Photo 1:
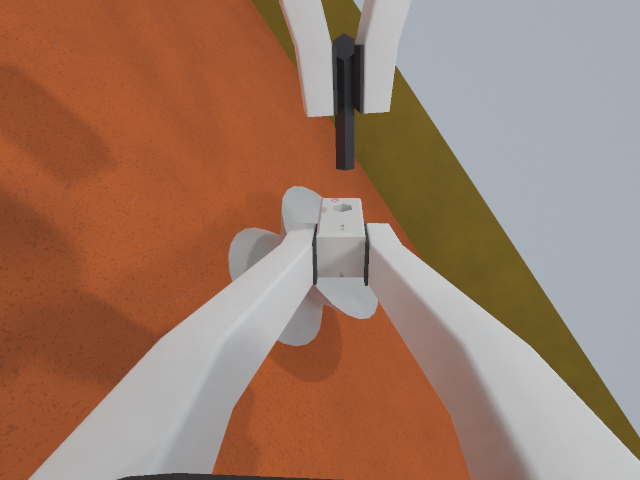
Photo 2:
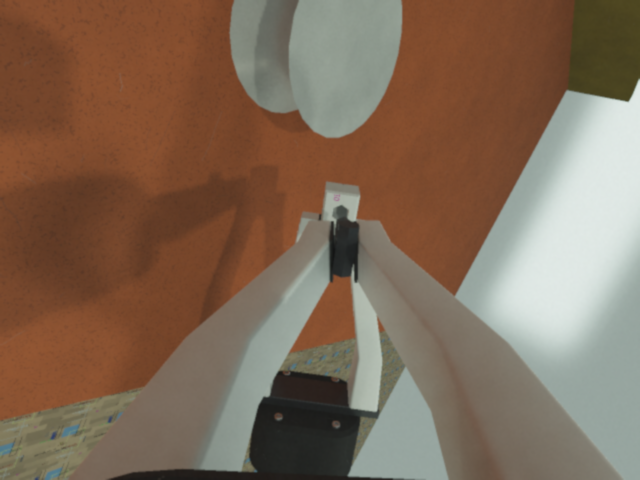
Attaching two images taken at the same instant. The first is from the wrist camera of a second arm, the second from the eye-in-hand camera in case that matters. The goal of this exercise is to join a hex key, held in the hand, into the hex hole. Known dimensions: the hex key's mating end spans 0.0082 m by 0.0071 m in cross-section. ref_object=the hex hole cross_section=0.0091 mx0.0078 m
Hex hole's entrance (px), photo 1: [341, 207]
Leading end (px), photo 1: [345, 168]
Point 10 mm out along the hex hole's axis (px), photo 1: [341, 184]
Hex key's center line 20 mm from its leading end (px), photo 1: [344, 115]
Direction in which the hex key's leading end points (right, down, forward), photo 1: [0.04, 0.88, 0.47]
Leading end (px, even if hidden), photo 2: [343, 224]
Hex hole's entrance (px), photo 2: [340, 213]
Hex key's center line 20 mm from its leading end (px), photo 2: [343, 239]
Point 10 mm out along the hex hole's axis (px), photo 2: [340, 219]
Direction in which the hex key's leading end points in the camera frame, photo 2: [0.06, -0.37, 0.93]
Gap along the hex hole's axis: 17 mm
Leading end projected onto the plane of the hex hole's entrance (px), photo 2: [342, 213]
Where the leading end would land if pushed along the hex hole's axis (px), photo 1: [344, 206]
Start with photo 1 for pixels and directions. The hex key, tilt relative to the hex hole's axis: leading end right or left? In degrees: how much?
1.2° right
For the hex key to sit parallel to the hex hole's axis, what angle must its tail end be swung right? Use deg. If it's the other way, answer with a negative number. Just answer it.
1.2
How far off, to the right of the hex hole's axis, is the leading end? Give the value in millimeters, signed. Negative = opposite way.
1
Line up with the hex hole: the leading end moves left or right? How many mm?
1 mm left
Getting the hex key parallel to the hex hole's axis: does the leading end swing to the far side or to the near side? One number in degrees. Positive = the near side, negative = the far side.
-0.8
